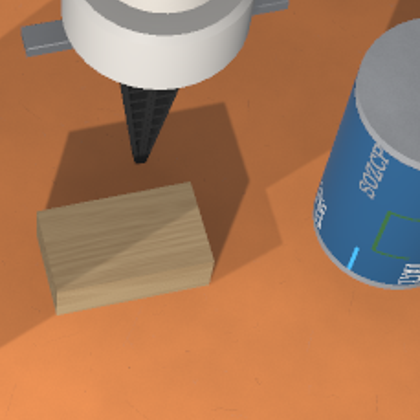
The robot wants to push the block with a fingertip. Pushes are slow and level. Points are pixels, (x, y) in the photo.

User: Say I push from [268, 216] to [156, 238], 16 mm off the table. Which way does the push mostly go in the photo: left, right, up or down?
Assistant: left

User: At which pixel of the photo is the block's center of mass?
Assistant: [123, 248]

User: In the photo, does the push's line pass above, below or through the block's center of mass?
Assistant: Through it

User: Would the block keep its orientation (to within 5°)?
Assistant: Yes.
